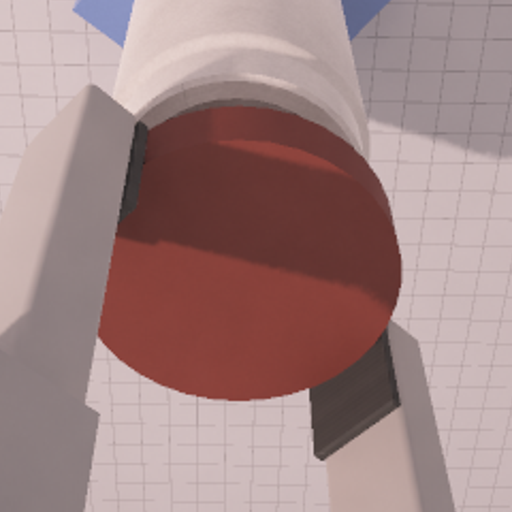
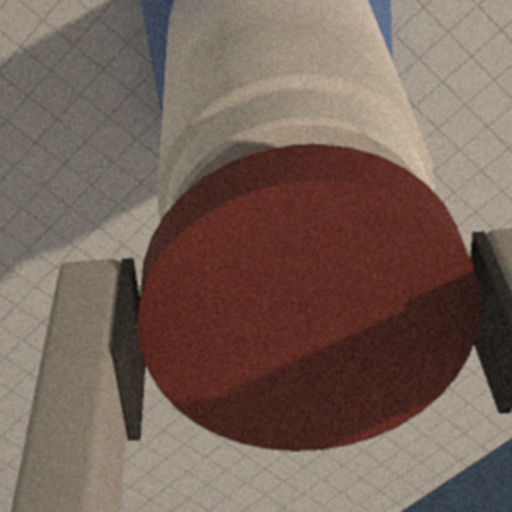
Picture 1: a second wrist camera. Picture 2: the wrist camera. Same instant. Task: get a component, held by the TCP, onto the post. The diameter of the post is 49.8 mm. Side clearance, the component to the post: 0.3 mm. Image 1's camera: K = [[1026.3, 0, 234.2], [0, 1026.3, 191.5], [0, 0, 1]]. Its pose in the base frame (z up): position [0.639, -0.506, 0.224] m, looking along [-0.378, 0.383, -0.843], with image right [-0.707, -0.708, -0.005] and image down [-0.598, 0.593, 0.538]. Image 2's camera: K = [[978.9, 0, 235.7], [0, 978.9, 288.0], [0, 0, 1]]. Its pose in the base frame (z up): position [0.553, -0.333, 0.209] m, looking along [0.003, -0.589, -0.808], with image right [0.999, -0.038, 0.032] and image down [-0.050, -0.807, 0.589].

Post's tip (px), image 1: [236, 194]
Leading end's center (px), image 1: [238, 242]
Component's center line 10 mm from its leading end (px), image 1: [238, 276]
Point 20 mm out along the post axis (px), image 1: [235, 257]
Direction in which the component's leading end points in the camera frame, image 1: [0.01, -0.54, 0.84]
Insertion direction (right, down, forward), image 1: [0.01, -0.54, 0.84]
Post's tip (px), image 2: [302, 244]
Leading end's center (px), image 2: [303, 287]
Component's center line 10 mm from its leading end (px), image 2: [308, 324]
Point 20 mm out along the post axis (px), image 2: [312, 311]
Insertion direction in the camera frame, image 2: [-0.03, -0.59, 0.81]
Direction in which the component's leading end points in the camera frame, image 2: [-0.03, -0.59, 0.81]
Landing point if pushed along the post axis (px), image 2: [296, 242]
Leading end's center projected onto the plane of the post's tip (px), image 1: [238, 199]
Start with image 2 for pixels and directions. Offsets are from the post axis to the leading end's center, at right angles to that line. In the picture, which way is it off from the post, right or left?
left
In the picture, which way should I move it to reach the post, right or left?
right
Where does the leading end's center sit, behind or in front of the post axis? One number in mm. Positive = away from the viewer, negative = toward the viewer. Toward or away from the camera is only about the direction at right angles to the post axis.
-0.6
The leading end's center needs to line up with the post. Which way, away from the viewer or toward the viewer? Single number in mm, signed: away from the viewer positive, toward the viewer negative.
0.6
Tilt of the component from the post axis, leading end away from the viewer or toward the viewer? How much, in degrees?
0°
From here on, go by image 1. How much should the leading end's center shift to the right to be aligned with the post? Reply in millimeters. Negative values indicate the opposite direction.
-0.5
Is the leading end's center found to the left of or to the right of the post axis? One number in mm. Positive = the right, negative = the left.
0.5
